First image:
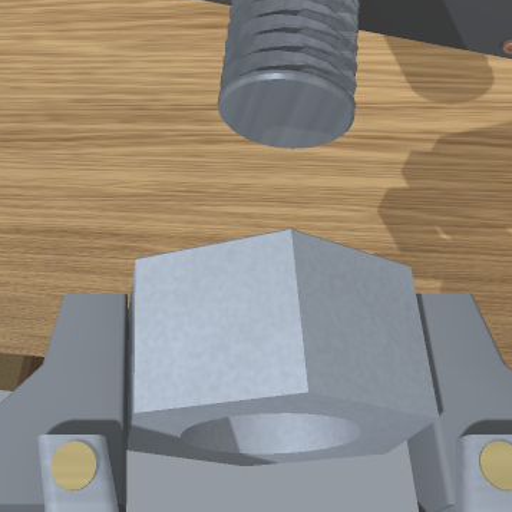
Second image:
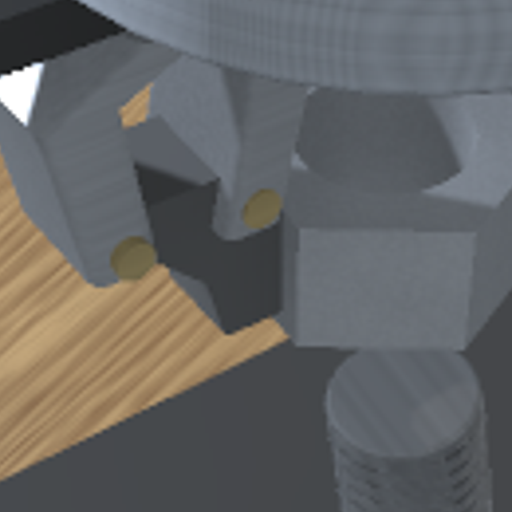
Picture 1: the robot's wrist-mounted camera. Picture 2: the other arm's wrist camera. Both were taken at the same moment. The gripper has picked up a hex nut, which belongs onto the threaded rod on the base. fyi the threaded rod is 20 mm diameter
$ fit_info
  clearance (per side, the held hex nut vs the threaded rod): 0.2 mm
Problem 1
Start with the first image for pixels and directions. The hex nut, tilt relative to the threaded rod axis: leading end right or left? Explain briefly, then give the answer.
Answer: Leading end at (259, 290)
10 mm back along its center line: (266, 372)
If it were straight, that would be at (252, 371)
The difference has a component of 14.2 px right
At about 8.62 px/mm, that's 14.2 / 8.62 = 1.6 mm
Its back end leans asin(1.6 / 10) = 9° that way, so its leading end points left
Final answer: Left
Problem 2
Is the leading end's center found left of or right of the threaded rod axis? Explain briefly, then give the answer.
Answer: Leading end at (259, 290), threaded rod at (284, 115)
Gap along the axis ≈ 26.0 mm
Pushed straight on, it lands at (276, 114)
Its miss has a component of 8.6 px left
Scale that way ≈ 7.15 px/mm
Offset = 8.6 / 7.15 = 1.2 mm
Final answer: Left
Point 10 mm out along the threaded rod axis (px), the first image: (279, 178)
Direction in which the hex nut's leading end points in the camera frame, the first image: [0.00, -0.82, 0.57]
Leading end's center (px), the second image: (377, 252)
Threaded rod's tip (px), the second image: (403, 393)
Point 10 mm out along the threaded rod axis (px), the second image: (397, 340)
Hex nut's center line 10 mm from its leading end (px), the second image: (381, 183)
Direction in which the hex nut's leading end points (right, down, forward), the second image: [-0.05, 0.62, 0.79]
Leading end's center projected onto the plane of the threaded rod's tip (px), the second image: (395, 398)
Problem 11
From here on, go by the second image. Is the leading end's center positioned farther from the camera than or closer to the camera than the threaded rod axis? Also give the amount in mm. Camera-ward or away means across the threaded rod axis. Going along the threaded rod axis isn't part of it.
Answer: 0.6 mm closer
